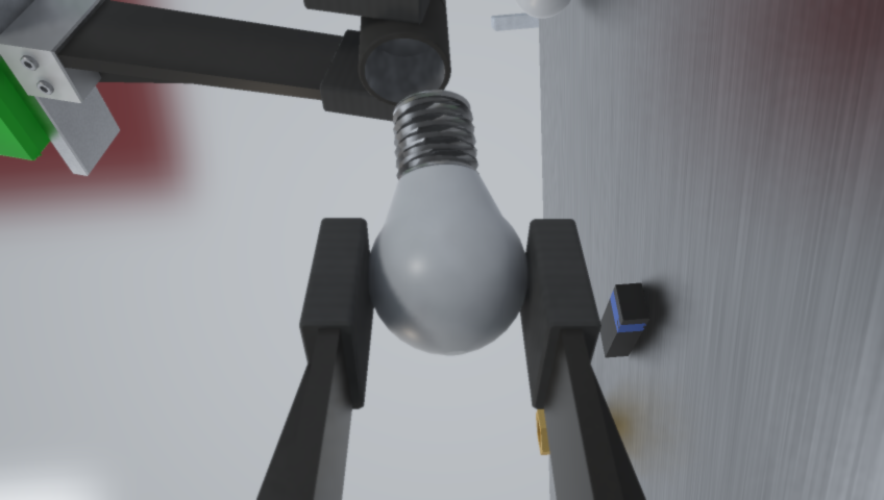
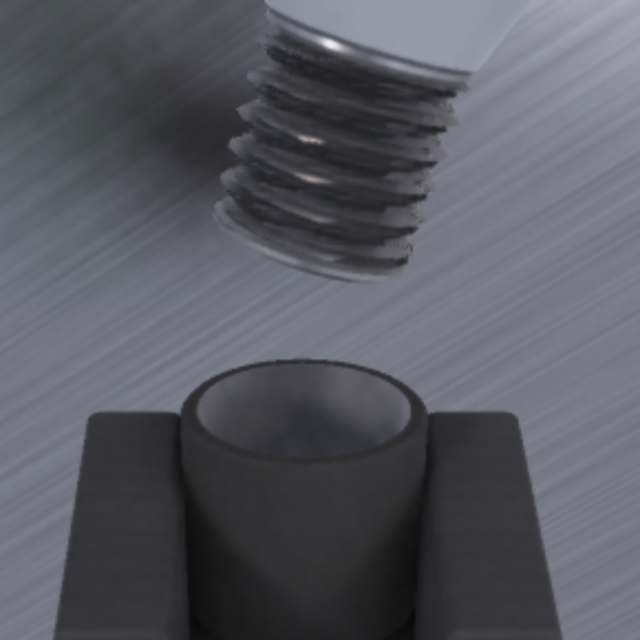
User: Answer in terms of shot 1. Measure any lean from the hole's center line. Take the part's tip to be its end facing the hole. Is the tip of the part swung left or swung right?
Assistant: It's swung left.
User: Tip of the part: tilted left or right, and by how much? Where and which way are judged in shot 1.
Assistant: Left by 3°
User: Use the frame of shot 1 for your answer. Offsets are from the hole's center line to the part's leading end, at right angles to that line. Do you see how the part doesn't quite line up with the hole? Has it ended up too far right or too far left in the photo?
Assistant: It's ended up too far right.
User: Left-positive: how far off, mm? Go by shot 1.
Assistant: -5.5 mm
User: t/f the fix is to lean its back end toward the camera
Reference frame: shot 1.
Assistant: true
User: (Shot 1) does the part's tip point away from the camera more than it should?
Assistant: no
